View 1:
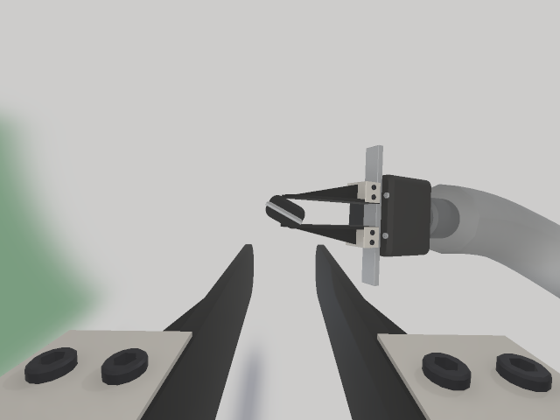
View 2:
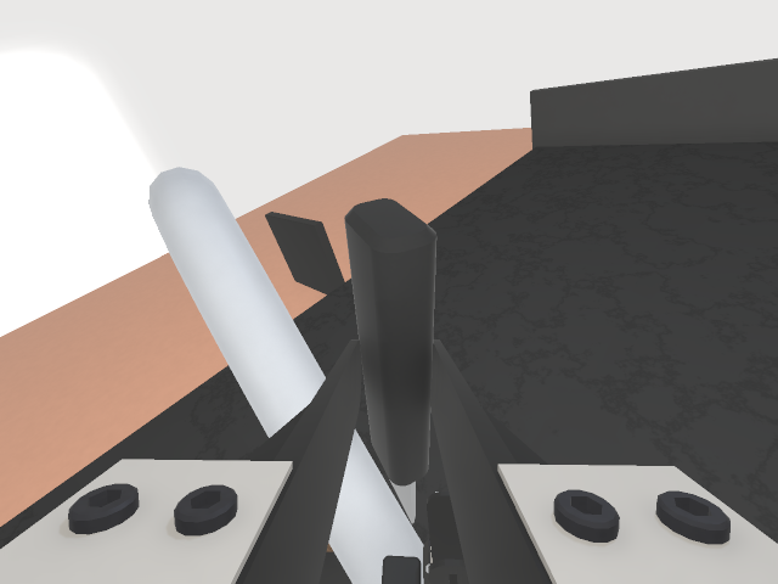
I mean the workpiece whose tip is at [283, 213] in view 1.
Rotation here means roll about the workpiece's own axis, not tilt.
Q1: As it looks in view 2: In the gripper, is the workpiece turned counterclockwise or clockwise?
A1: Counterclockwise

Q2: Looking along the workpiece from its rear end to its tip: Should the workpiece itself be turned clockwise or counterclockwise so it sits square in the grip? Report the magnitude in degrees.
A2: Clockwise, 27°

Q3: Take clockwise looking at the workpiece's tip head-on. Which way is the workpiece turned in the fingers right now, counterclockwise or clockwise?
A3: Clockwise

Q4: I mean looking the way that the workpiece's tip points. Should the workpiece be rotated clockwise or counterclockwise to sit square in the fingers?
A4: Clockwise
